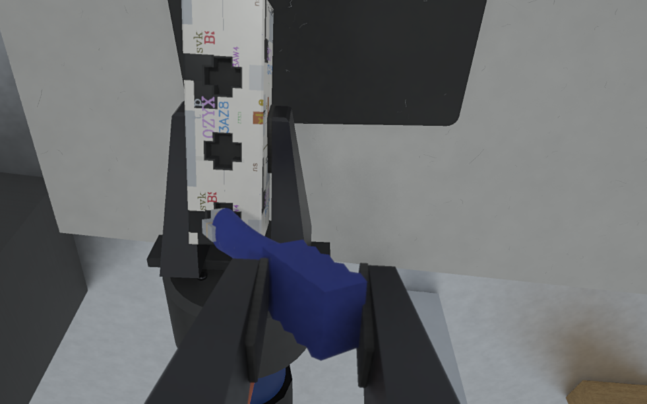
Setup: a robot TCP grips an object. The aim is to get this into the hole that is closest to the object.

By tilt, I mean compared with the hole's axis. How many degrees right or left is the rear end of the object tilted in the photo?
33° right.

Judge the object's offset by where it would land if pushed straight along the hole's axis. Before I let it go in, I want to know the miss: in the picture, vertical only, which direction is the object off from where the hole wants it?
Up
